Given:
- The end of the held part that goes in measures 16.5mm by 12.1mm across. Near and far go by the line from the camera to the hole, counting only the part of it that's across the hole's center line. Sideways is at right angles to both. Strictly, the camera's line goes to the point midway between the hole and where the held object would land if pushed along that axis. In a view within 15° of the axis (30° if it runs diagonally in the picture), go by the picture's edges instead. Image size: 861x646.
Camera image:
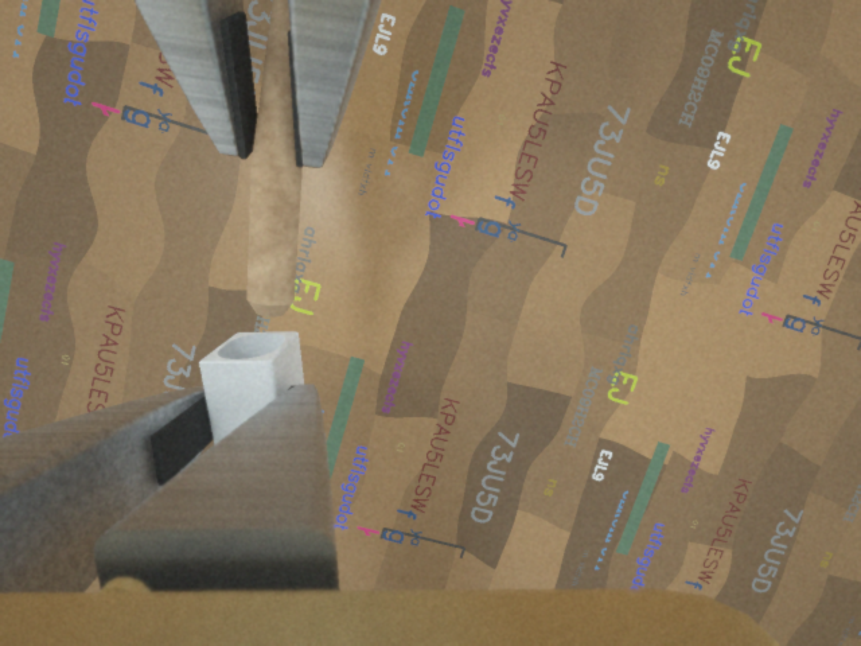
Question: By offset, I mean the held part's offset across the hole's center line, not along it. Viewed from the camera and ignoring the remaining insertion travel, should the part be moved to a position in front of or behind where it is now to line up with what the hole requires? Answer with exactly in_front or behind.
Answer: in_front

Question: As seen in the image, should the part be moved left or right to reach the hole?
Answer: Left

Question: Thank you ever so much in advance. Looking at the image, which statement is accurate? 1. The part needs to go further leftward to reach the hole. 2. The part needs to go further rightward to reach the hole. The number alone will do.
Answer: 1

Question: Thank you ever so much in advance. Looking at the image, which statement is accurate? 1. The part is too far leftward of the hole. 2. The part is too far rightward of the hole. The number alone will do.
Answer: 2

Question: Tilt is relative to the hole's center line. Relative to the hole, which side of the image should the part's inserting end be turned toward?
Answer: Right
